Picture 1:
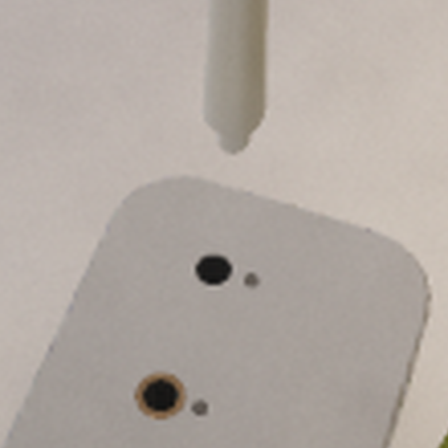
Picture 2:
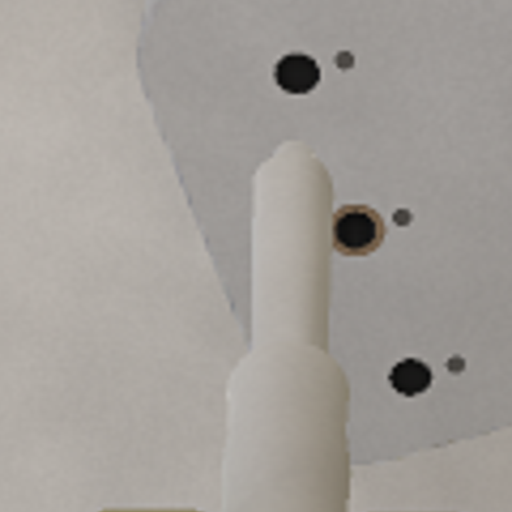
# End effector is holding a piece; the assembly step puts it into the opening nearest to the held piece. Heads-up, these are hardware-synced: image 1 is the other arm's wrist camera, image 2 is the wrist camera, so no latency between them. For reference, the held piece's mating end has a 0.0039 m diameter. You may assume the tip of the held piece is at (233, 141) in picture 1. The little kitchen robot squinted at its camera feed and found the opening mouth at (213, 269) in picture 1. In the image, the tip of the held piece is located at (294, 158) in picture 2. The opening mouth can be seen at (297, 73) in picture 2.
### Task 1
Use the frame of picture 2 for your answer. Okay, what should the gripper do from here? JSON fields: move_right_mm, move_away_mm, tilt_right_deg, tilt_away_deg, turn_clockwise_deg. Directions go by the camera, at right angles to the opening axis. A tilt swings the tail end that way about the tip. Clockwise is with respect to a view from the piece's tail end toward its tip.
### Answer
{"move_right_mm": 0.0, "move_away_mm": 3.2, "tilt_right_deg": 0, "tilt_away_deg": 0, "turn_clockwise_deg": 0}
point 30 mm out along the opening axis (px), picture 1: (216, 136)
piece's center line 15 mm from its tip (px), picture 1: (235, 61)
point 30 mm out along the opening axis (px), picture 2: (293, 211)
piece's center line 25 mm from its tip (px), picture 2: (290, 298)
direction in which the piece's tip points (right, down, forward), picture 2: [-0.03, -0.36, 0.93]
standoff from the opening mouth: 0.0257 m
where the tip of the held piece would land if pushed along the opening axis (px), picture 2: (297, 45)
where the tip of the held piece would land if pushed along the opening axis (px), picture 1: (229, 253)
